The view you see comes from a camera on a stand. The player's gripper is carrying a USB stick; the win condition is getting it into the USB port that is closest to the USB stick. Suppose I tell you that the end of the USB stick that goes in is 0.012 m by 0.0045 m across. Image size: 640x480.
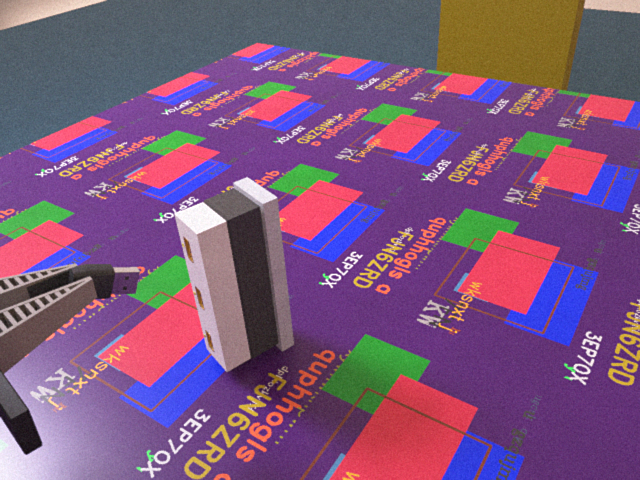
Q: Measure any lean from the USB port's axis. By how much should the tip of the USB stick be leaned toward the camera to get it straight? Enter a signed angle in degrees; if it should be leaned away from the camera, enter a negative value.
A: 10.2°

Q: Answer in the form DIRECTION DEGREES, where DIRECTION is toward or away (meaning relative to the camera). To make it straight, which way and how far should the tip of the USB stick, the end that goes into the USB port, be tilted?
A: toward 10.2

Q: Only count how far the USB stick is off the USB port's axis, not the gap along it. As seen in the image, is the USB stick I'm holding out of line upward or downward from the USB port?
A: downward

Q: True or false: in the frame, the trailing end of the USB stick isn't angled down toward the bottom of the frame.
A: True
